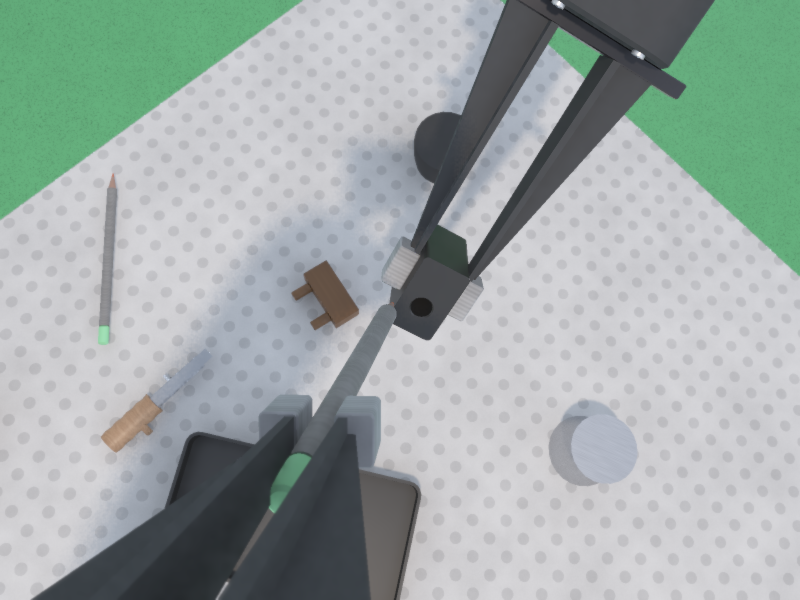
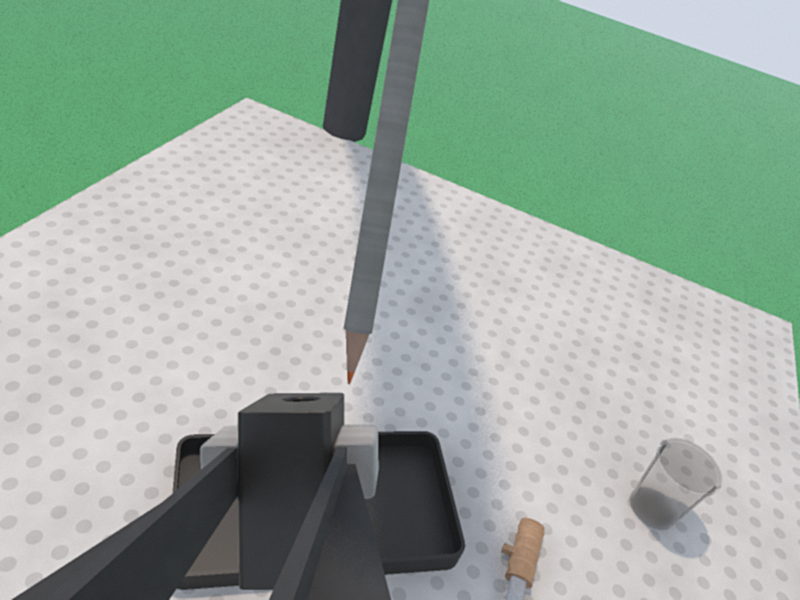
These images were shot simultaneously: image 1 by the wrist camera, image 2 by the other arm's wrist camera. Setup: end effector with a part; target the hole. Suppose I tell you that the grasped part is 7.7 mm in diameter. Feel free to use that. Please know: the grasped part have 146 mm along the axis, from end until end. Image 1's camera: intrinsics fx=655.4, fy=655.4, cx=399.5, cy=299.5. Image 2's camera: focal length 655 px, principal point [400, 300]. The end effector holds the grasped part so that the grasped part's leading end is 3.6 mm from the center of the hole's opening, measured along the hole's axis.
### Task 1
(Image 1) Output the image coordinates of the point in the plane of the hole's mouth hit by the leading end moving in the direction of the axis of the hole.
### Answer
[393, 298]
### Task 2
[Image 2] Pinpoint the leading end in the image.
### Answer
[348, 384]
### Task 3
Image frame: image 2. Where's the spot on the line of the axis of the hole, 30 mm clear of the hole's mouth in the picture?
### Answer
[300, 284]
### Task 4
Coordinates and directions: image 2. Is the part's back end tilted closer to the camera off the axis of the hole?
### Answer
yes
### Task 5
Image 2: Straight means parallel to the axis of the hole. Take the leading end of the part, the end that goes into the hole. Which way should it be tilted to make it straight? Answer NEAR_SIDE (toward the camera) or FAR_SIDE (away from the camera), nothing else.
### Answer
NEAR_SIDE
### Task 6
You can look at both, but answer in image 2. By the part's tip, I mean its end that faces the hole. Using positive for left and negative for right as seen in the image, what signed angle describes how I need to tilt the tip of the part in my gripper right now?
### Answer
-10°
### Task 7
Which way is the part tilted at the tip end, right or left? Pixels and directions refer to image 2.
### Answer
Left
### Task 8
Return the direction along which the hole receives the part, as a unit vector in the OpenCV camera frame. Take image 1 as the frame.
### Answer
[0.05, -0.48, 0.87]
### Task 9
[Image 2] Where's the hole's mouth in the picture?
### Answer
[301, 399]
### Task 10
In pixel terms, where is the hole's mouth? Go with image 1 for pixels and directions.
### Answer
[421, 308]
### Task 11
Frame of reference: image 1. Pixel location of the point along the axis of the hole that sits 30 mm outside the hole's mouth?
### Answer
[419, 346]
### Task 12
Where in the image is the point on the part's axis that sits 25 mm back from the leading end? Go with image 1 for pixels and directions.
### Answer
[382, 321]
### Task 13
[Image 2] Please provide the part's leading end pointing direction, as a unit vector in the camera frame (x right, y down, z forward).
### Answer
[-0.17, 0.98, 0.13]
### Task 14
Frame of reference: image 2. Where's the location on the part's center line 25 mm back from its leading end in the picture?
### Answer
[364, 291]
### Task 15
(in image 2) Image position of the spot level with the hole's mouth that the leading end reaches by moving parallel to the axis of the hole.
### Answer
[348, 397]
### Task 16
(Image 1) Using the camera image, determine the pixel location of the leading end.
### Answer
[392, 303]
